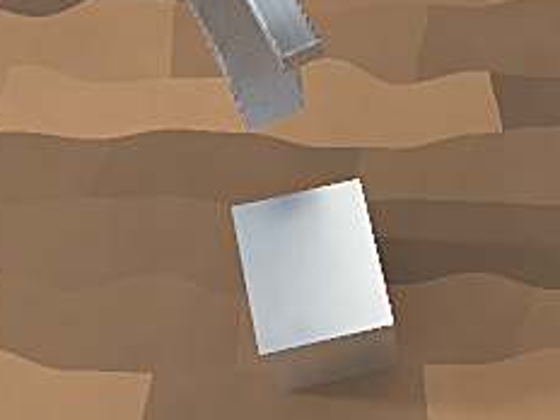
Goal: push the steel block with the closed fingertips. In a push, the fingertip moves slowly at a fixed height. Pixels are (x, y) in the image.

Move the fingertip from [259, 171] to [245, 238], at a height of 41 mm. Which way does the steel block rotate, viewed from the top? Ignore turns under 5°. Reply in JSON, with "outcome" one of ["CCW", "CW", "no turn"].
{"outcome": "CCW"}

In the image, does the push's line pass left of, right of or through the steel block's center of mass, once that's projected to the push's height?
Left of it

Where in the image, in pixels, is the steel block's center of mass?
[319, 289]

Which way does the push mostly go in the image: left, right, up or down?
down
